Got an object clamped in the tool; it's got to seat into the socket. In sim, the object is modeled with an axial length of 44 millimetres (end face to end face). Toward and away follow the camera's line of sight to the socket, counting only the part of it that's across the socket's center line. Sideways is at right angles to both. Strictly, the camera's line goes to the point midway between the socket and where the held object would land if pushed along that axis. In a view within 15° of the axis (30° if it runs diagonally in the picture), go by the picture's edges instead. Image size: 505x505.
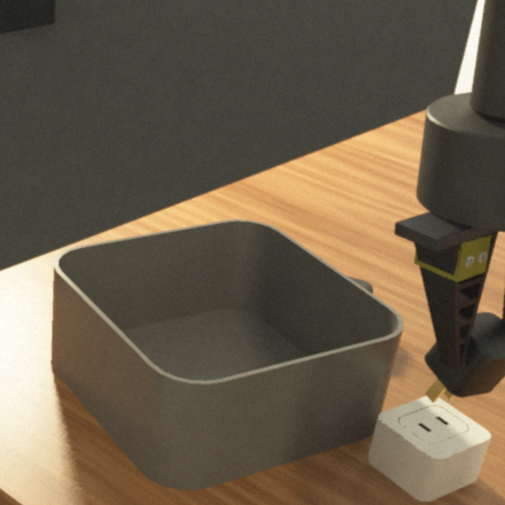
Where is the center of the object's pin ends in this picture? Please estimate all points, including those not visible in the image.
[437, 396]
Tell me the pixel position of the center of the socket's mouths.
[433, 424]
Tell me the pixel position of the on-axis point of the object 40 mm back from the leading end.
[486, 340]
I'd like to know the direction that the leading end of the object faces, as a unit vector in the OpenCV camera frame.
[-0.36, 0.65, 0.67]
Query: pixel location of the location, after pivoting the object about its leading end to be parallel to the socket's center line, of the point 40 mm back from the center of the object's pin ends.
[458, 326]
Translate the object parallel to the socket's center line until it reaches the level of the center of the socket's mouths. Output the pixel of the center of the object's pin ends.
[428, 427]
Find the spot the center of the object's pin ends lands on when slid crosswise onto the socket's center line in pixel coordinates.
[442, 393]
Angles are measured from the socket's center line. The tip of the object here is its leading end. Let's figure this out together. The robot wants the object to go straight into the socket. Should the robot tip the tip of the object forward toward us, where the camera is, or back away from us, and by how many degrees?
Forward toward us, 3.1 degrees.
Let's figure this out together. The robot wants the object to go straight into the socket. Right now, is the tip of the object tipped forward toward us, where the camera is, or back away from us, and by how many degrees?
Back away from us, 3.1 degrees.
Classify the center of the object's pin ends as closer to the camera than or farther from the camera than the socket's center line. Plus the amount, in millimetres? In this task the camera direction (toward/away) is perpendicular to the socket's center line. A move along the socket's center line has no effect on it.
Closer, 5 mm
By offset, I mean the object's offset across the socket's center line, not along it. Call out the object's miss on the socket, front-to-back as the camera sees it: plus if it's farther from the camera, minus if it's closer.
-5 mm
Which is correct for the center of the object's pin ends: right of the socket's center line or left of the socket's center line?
Left
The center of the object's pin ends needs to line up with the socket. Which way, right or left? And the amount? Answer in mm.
Right, 2 mm
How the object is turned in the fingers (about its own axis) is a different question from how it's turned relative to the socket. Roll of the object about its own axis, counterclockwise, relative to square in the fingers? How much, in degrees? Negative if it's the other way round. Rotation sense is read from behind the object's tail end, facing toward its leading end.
-4.7
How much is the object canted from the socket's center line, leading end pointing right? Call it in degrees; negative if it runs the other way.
-20.0
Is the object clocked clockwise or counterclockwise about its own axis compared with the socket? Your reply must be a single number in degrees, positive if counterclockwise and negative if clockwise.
-2.2
